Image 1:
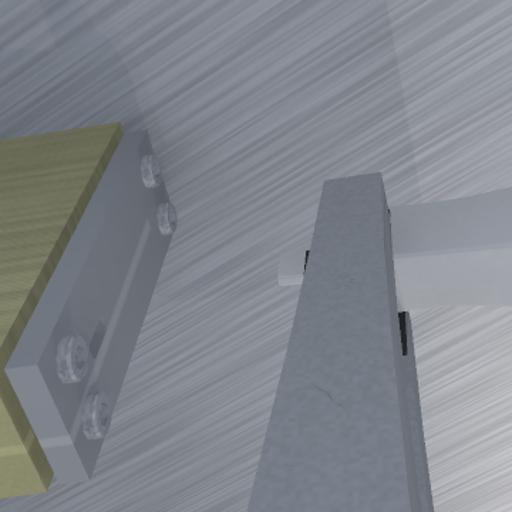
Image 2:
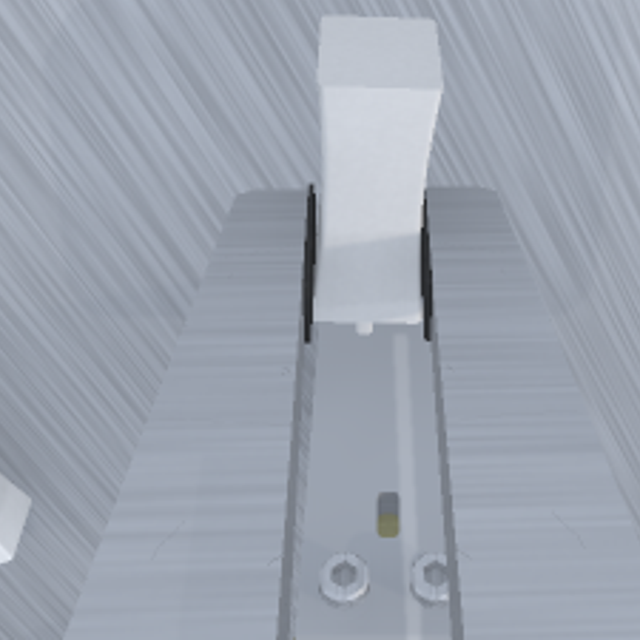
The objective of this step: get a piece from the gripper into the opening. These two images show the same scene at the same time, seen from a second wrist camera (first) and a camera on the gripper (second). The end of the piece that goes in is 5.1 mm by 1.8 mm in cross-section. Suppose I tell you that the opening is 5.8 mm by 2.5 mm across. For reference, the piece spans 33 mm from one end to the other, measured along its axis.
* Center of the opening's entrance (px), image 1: (98, 337)
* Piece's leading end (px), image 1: (280, 269)
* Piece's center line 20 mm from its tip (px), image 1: (428, 254)
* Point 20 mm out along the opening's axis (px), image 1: (247, 316)
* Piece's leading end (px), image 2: (363, 316)
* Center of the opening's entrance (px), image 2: (388, 514)
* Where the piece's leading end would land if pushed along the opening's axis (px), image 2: (365, 474)
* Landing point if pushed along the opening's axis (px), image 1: (102, 295)
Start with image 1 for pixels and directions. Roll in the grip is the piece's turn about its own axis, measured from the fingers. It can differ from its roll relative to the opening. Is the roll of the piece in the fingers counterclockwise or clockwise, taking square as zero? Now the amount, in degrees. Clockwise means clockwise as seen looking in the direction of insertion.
0 degrees
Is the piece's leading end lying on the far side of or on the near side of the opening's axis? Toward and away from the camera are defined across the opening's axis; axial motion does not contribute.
Far side
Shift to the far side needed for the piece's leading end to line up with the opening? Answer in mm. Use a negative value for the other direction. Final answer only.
-2.3
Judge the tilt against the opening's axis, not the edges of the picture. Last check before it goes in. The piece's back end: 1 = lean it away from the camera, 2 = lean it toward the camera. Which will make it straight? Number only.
2
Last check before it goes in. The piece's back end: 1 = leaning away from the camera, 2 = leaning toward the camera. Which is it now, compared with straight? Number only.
1
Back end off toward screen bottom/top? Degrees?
Toward screen bottom, 2°
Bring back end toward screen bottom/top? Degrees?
Toward screen top, 2°
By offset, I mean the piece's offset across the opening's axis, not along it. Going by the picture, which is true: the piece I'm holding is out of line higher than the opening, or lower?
higher
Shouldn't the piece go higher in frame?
No
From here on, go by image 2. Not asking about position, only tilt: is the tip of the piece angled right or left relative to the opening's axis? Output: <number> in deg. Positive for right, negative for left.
-3
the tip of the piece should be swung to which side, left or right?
right
